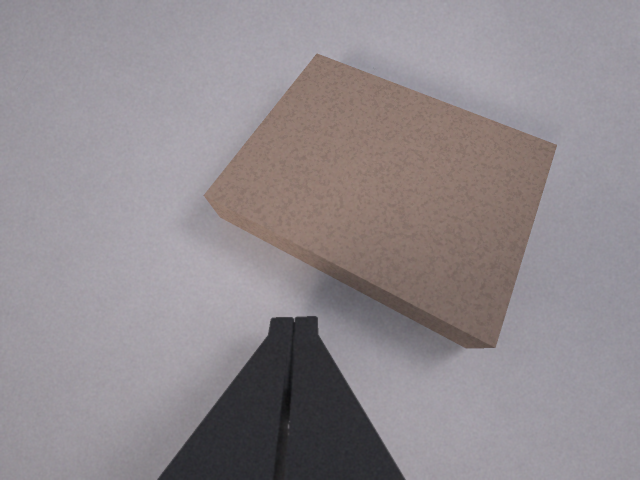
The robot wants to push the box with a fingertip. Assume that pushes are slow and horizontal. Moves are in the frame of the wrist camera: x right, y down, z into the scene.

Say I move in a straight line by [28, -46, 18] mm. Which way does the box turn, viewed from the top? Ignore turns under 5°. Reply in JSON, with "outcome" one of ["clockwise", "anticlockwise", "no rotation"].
{"outcome": "no rotation"}

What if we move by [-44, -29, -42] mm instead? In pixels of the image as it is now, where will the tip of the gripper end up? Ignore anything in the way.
[111, 270]
